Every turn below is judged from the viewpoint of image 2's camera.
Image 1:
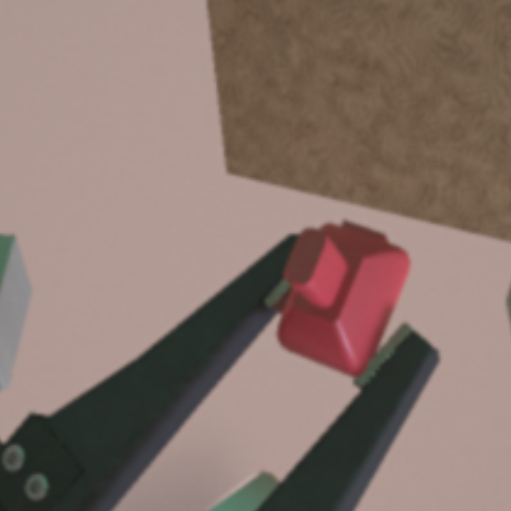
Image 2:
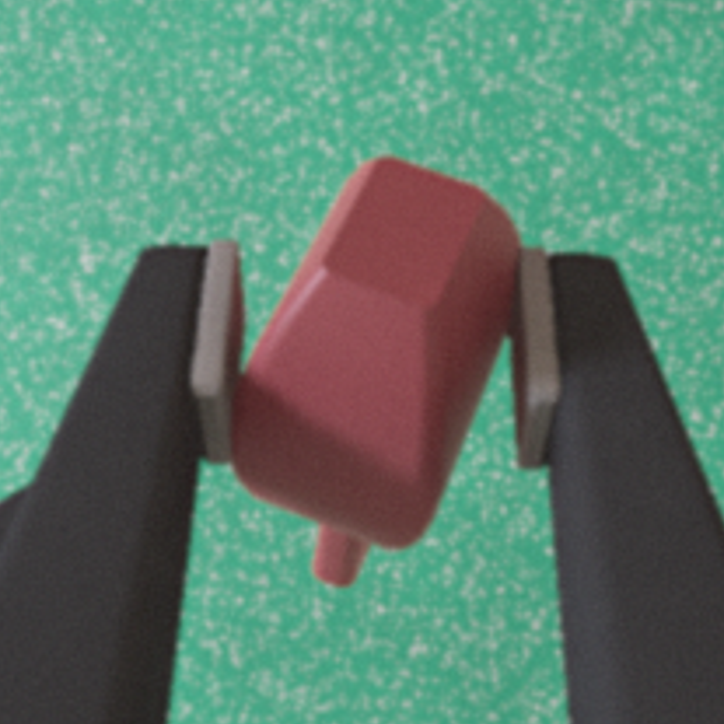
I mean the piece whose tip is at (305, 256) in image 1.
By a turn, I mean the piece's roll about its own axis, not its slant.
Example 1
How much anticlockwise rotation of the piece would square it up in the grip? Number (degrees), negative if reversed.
20
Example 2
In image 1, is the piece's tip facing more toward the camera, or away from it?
Toward
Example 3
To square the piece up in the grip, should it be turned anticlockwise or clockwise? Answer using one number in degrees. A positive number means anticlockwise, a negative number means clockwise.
20
